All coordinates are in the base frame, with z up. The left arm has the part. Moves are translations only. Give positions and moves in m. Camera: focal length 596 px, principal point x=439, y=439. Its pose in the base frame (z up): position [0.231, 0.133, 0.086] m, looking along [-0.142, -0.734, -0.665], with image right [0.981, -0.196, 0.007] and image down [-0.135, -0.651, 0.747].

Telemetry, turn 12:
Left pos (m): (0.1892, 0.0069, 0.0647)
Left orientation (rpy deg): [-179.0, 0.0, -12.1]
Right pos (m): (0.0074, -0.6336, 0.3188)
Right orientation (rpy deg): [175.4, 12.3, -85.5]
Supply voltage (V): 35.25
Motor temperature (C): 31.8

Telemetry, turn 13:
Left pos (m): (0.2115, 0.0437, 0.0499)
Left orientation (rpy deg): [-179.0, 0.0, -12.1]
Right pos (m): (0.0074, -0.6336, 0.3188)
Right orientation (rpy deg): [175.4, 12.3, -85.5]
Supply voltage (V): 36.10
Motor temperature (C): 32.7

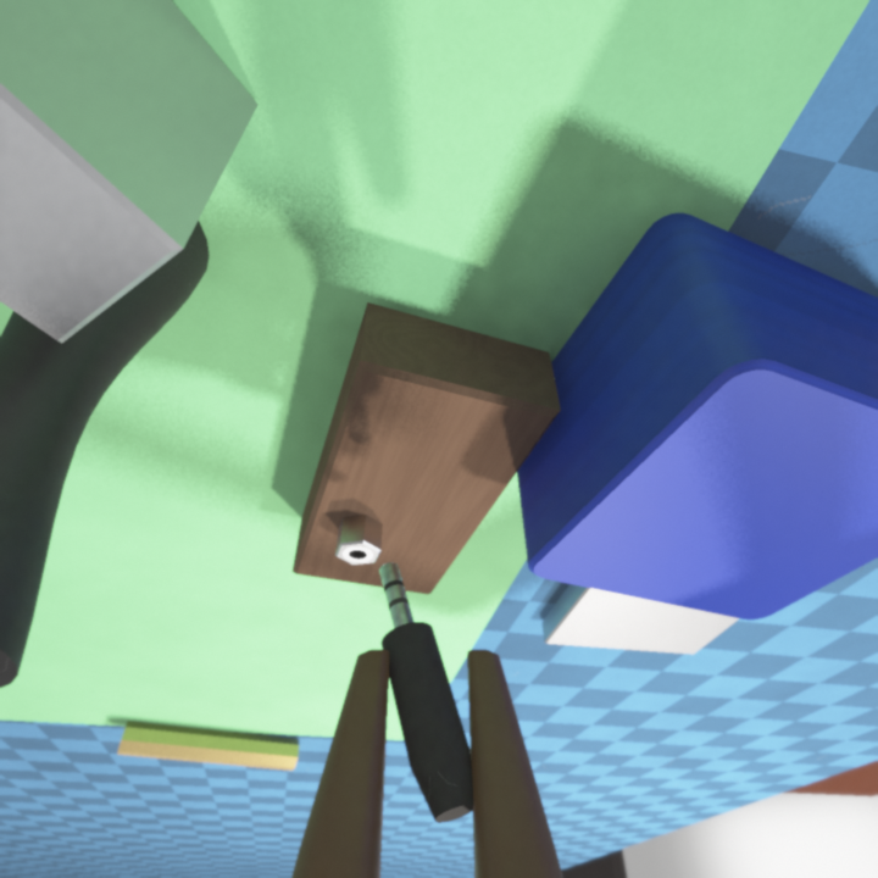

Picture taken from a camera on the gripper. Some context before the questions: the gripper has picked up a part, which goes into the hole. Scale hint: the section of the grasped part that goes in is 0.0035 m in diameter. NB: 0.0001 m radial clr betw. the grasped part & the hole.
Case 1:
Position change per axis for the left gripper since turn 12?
(0.0223, 0.0368, -0.0148)
